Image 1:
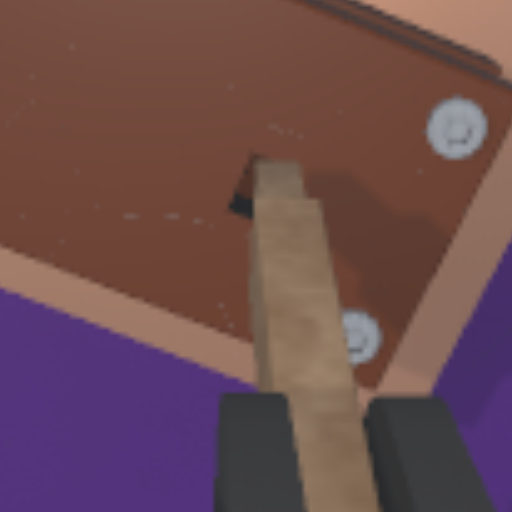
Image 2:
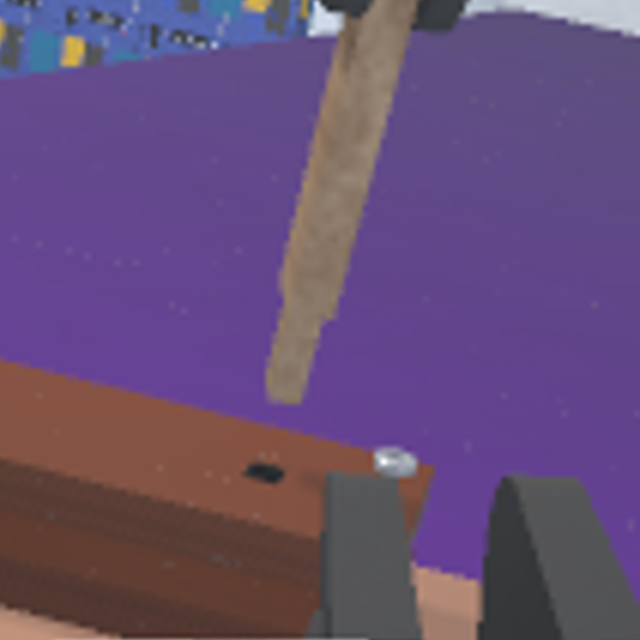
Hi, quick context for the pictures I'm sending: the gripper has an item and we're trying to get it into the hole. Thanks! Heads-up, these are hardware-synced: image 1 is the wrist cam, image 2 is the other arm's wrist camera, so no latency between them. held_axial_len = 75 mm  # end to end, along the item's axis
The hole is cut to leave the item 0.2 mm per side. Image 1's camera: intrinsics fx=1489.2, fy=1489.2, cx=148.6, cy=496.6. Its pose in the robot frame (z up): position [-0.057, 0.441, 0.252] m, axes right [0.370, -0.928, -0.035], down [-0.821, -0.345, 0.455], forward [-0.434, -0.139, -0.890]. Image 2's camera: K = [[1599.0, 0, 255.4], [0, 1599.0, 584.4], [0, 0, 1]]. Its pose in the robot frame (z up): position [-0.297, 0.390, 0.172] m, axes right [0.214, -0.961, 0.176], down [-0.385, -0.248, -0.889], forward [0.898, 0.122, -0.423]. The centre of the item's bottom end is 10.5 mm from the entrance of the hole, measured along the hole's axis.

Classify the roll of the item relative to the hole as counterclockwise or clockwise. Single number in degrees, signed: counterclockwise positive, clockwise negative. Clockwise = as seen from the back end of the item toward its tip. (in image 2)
21
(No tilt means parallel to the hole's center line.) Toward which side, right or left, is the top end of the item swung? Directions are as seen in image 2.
right
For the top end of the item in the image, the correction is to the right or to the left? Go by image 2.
left
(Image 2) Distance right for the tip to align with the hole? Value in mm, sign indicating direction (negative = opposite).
-0.2
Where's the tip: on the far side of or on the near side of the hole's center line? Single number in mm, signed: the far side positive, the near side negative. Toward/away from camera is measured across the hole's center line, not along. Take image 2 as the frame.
3.3
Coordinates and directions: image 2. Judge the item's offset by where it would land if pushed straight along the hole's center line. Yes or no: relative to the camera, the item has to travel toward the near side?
Yes
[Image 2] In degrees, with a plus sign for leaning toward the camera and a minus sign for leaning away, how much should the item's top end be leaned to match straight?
-7°
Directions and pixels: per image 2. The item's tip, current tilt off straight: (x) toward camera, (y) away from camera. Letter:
y
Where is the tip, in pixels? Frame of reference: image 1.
[275, 187]
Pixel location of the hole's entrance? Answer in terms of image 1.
[261, 190]
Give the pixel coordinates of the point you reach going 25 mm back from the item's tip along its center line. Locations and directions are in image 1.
[291, 303]
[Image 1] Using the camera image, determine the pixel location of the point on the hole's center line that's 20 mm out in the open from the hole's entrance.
[268, 246]
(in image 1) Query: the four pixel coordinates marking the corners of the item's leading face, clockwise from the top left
[255, 159], [298, 160], [294, 215], [252, 215]
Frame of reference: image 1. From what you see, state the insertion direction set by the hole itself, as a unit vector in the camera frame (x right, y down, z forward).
[0.04, -0.45, 0.89]
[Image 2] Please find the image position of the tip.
[282, 393]
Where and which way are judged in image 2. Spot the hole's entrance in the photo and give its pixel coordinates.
[265, 472]
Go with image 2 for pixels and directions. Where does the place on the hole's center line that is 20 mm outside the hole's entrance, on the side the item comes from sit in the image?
[292, 332]
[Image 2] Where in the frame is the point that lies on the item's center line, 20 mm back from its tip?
[317, 256]
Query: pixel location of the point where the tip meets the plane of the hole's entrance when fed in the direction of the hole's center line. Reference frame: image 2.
[268, 464]
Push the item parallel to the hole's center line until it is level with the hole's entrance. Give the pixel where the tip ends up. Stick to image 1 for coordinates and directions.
[271, 161]
